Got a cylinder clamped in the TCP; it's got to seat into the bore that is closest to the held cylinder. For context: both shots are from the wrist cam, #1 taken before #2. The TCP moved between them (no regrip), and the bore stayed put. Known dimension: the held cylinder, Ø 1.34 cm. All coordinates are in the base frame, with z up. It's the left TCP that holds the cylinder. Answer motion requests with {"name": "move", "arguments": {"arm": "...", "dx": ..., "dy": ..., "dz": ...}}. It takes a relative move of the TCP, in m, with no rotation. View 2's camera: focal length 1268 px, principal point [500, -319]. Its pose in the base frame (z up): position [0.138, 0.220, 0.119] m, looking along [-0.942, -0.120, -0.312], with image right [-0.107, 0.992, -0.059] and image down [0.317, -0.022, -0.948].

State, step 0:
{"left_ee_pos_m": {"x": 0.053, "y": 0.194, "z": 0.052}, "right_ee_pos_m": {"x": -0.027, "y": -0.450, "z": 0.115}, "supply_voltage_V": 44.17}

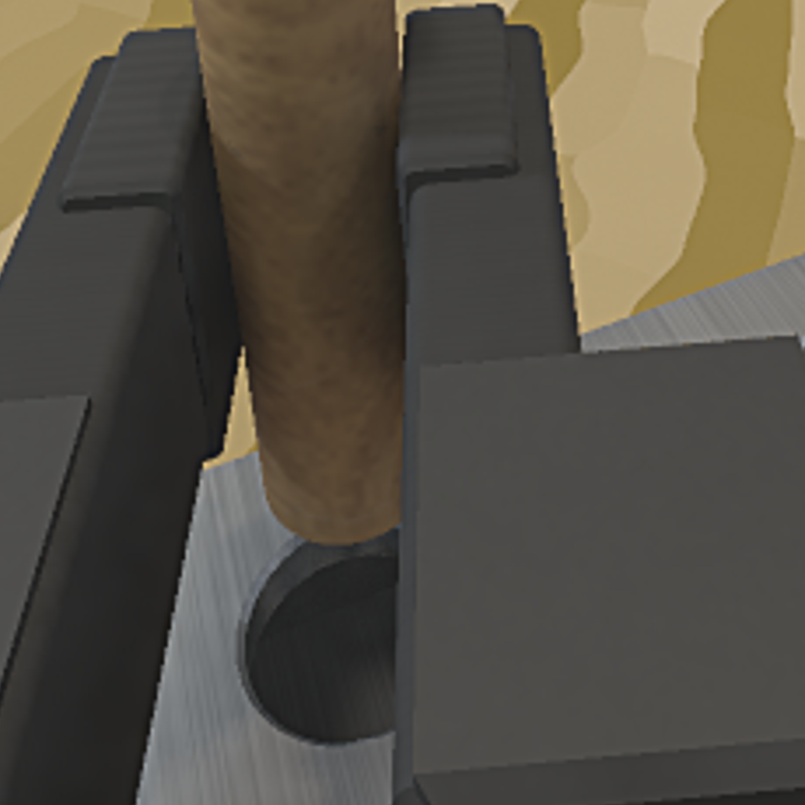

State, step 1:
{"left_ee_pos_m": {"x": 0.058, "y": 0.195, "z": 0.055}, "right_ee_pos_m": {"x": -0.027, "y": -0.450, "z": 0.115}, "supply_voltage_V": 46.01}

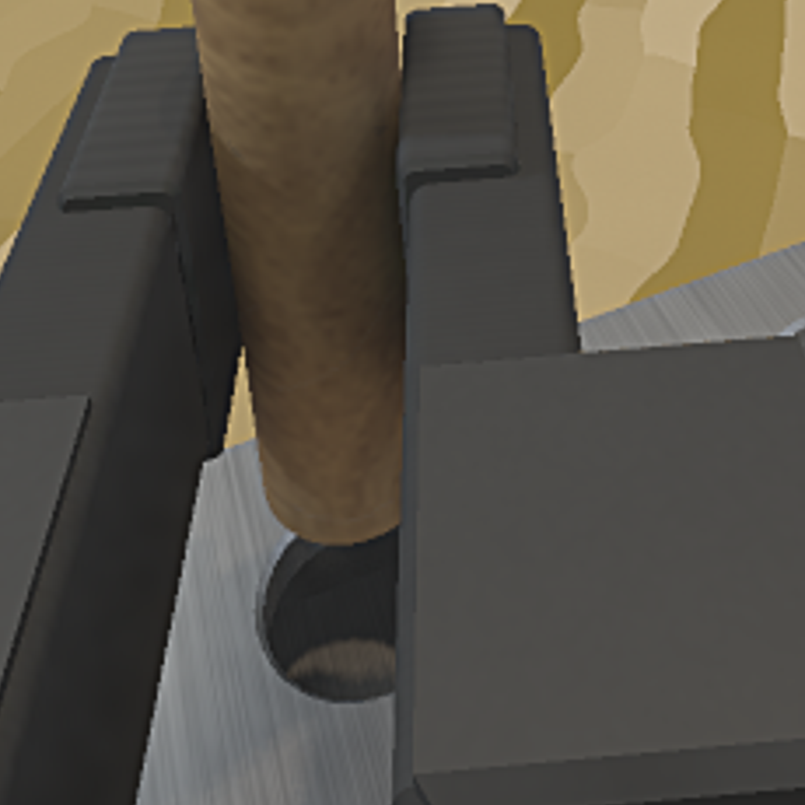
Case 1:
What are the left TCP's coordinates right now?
{"x": 0.058, "y": 0.195, "z": 0.055}

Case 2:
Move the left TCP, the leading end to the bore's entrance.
{"name": "move", "arguments": {"arm": "left", "dx": 0.001, "dy": 0.000, "dz": -0.011}}

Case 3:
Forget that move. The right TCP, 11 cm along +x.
{"name": "move", "arguments": {"arm": "right", "dx": 0.110, "dy": 0.000, "dz": 0.000}}
